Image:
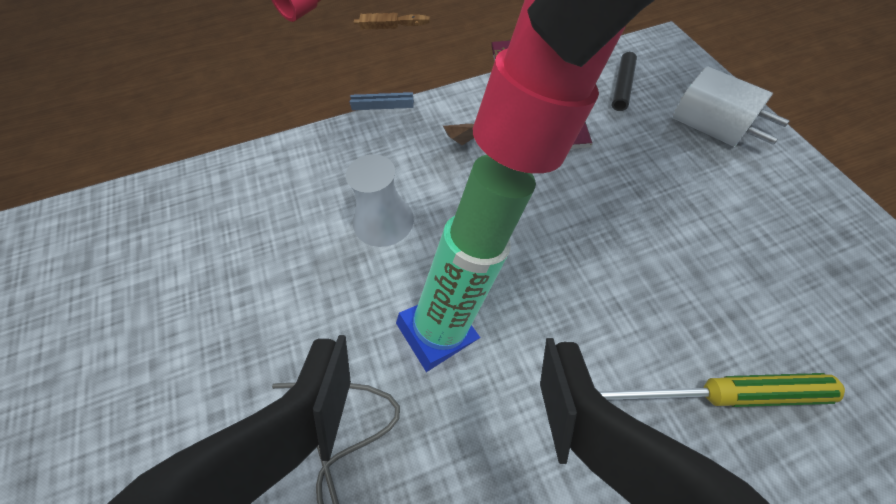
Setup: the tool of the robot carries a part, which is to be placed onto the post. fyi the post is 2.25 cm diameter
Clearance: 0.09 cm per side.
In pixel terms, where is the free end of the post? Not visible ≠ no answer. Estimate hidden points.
[504, 175]
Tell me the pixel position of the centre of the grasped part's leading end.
[518, 142]
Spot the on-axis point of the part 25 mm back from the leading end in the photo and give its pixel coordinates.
[550, 69]
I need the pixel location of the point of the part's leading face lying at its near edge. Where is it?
[507, 167]
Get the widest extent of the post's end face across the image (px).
66 px
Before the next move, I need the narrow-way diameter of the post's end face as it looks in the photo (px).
39 px
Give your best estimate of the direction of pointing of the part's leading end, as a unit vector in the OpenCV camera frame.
[-0.24, 0.65, 0.72]
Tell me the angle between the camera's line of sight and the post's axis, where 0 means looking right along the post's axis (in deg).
54°
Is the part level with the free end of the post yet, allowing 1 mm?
no
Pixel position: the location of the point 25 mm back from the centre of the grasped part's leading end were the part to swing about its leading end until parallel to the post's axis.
[550, 69]
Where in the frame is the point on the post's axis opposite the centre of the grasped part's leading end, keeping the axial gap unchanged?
[518, 142]
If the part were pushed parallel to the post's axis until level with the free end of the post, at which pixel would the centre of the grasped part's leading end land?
[504, 175]
